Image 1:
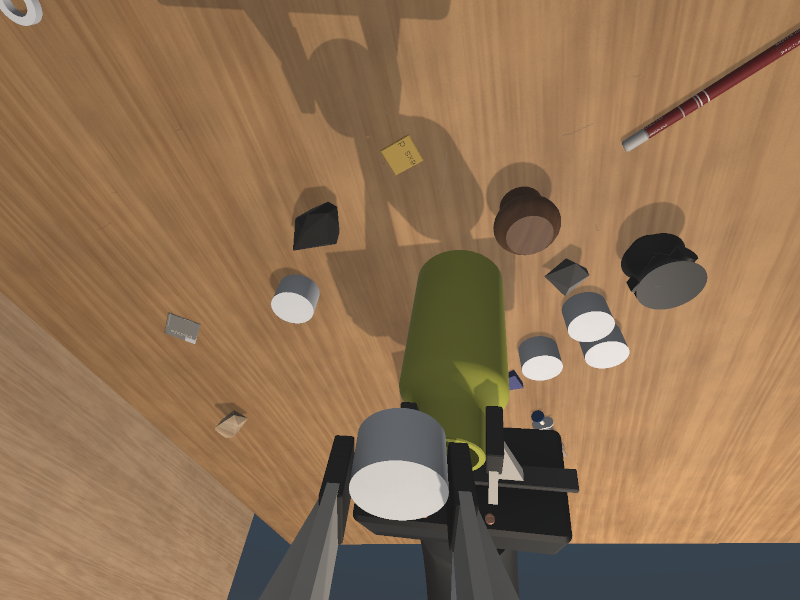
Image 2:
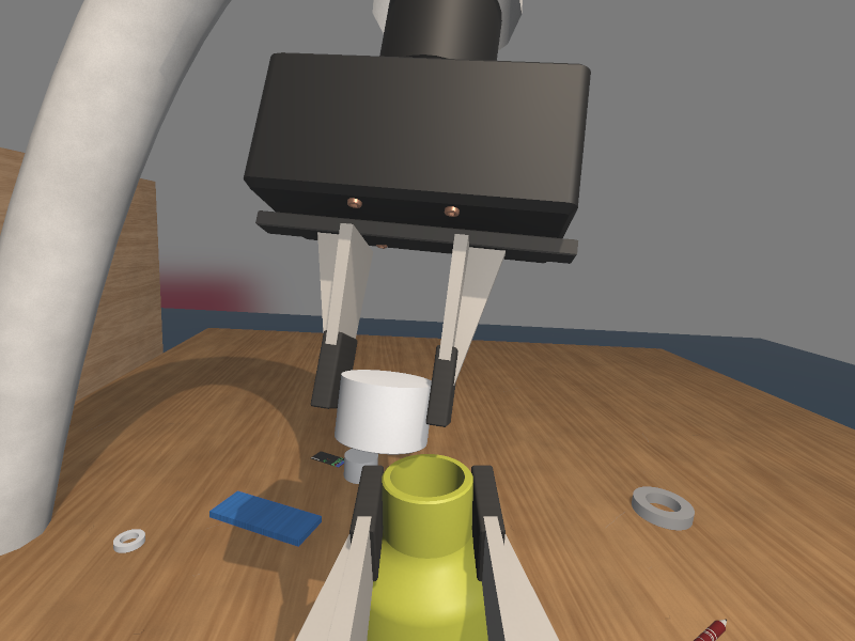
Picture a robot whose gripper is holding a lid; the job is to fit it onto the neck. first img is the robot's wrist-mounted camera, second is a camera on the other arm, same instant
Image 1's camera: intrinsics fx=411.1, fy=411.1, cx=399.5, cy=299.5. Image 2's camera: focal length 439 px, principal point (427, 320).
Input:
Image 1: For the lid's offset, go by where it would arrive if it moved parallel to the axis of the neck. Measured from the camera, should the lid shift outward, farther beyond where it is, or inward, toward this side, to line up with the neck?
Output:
Outward

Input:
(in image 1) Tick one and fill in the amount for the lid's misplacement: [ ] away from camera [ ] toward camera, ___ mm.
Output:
Toward camera, 16.3 mm

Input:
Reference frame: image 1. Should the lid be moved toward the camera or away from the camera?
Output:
away from the camera

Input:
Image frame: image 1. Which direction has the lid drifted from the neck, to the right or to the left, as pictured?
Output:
It has drifted to the left.

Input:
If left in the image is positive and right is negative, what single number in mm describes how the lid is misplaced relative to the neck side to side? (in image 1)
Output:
+19.6 mm

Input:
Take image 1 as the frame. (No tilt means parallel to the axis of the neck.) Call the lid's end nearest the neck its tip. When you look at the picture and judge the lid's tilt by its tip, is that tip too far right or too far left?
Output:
The tip is too far left.

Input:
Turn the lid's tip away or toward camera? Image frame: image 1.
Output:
toward
